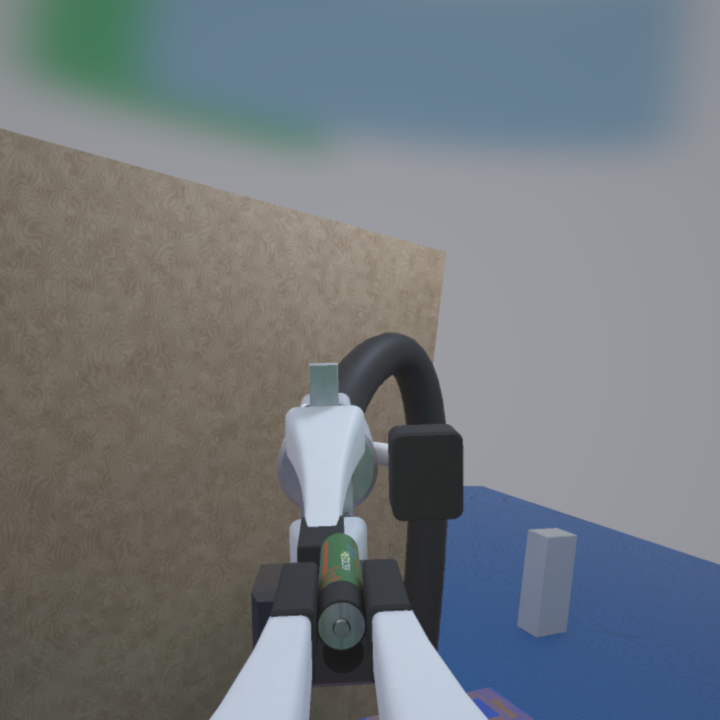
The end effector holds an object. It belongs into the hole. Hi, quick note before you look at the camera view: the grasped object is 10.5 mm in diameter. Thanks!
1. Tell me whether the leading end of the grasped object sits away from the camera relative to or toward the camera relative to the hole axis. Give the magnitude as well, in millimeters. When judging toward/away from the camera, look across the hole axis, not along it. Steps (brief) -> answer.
Leading end at [339, 551], hole at [343, 652]
Gap along the axis ≈ 2.3 mm
Pushed straight in, it lands at [339, 548]
Its miss has a component of 104.2 px toward the camera
Scale that way ≈ 3.51 px/mm
Offset = 104.2 / 3.51 = 29.7 mm
Answer: toward, 29.7 mm
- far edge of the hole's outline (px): [344, 673]
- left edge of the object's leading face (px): [321, 552]
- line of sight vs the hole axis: 28 deg
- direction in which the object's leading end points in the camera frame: [-0.05, -0.01, 1.00]
